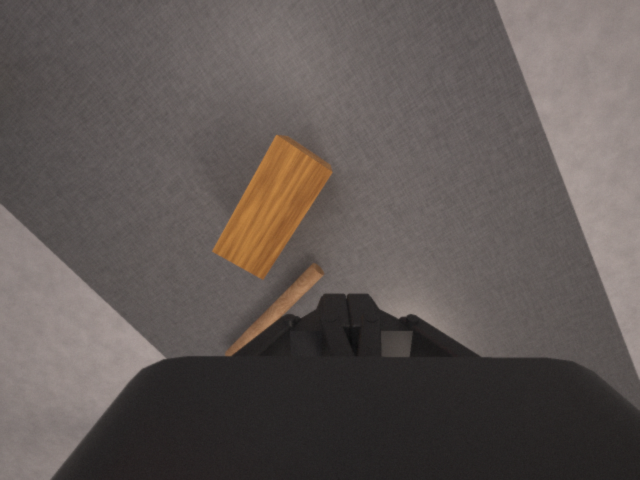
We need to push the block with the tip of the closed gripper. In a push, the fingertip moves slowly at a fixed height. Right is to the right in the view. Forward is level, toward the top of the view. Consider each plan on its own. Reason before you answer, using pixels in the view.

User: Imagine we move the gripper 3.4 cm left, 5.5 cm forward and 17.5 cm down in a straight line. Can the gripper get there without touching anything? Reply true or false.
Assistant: Path of the gripper's tip: (345, 309) to (298, 157)
Height above the table: 19.8 cm to 2.4 cm
After 13.2 cm, a finger hits the block at (306, 190).
Answer: false

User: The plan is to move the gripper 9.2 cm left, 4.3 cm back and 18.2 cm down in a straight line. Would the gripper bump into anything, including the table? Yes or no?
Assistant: Path of the gripper's tip: (345, 309) to (249, 248)
Height above the table: 19.8 cm to 1.6 cm
After 14.3 cm, a finger hits the block at (265, 265).
Answer: Yes

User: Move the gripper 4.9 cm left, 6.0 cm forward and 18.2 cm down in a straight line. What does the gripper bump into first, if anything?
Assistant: Path of the gripper's tip: (345, 309) to (284, 151)
Height above the table: 19.8 cm to 1.7 cm
After 13.6 cm, a finger hits the block at (293, 169).
Answer: The block

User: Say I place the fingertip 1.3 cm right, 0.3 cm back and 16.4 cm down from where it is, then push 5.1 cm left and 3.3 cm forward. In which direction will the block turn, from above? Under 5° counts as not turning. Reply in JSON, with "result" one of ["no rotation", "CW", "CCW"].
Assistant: Center of mass: (276, 204)
Path: (346, 218) to (294, 185)
Looking along the push, its line passes 2.5 cm right of the center of mass.
Pushing on the right turns it counterclockwise.
Answer: {"result": "CCW"}

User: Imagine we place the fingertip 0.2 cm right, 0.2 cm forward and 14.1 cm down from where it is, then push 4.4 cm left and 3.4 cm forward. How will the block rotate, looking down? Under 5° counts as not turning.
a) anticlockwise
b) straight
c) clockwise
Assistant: Center of mass: (276, 204)
Path: (336, 219) to (286, 182)
Looking along the push, its line passes 2.8 cm right of the center of mass.
Pushing on the right turns it counterclockwise.
Answer: a
